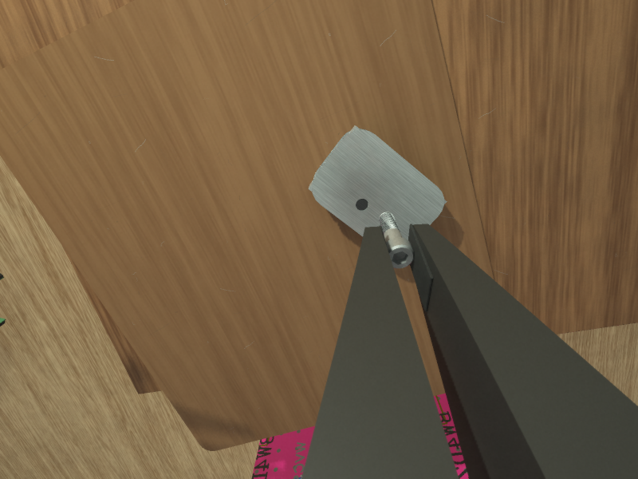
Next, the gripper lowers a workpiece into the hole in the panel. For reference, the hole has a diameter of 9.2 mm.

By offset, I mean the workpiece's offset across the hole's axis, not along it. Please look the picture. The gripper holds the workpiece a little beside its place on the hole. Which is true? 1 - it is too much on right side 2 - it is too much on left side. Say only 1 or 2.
1

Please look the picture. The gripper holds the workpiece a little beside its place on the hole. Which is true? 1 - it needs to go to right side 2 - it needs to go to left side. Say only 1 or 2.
2

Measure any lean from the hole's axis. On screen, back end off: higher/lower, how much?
Lower, 12.0°

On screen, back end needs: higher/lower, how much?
Higher, 12.0°

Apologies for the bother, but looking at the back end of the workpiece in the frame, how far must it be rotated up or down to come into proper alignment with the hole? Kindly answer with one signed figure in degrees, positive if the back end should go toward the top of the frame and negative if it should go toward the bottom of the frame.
+12.0°

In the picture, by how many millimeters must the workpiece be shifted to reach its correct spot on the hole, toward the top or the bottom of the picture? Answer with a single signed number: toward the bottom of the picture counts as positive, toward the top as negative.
+11.0 mm

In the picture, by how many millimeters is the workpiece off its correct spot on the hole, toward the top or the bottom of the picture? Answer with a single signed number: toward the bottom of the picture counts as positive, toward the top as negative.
-11.0 mm
